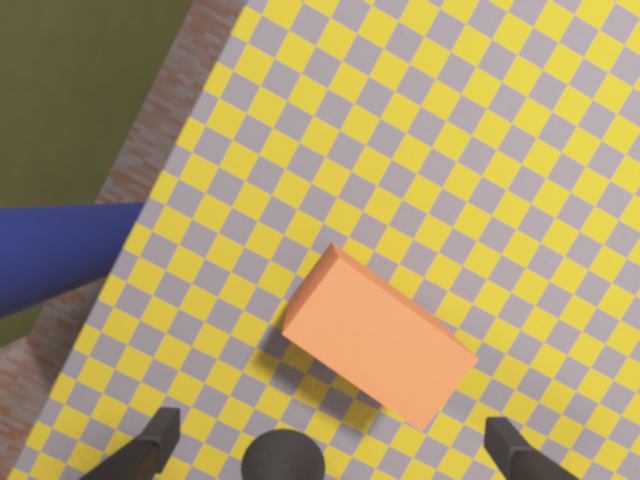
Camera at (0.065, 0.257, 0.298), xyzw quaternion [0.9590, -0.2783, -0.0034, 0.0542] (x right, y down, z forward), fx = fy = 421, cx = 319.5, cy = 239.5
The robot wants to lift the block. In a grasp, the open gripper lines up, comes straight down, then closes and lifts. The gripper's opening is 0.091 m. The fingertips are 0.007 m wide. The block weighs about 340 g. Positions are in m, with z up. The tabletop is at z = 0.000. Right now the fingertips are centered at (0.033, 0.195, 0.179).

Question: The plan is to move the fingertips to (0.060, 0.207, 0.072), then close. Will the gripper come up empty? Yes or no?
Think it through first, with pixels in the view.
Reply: Open fingertips: (268, 273) and (434, 279)
Their height above the table: 0.072 m
Way in: clear.
The fingers overlap it by 0.005 m from their tips.
They meet a corner or a slope.
That's too steep for friction to hold.
Answer: Yes

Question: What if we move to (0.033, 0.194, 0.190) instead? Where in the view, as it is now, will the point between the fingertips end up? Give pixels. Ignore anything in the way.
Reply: (337, 451)

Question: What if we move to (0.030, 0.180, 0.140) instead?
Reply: (342, 408)

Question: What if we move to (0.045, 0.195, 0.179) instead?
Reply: (367, 407)

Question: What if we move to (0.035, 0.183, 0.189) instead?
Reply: (364, 479)

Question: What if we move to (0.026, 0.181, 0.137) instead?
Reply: (331, 408)

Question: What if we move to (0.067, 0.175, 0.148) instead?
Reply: (434, 379)

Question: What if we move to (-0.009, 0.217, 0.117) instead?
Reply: (218, 362)
